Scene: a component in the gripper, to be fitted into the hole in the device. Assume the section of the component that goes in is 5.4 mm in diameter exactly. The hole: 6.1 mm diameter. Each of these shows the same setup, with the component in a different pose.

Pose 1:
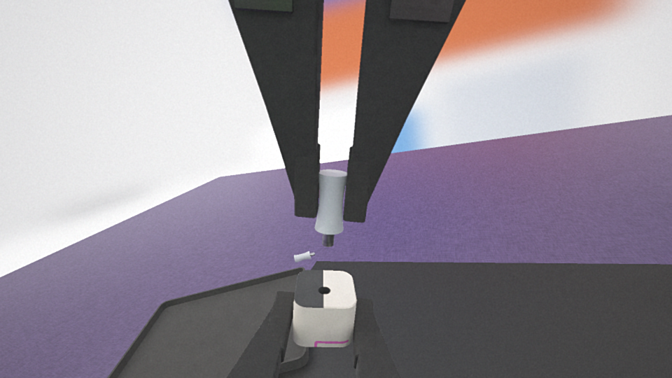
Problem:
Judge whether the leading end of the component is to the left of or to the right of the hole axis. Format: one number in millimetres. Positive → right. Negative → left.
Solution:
0
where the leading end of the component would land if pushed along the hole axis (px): (324, 290)

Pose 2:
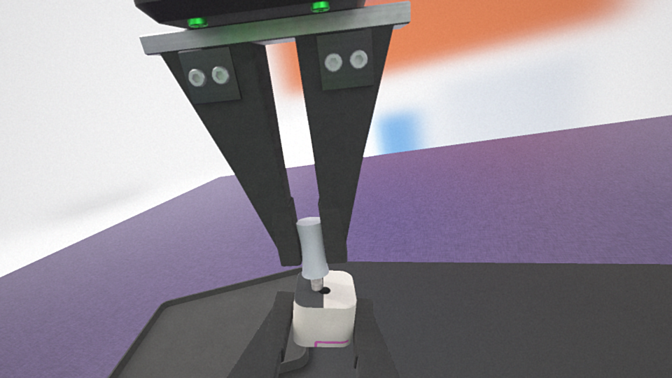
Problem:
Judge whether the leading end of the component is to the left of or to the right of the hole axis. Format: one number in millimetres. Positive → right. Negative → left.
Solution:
-3
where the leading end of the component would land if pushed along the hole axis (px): (317, 289)
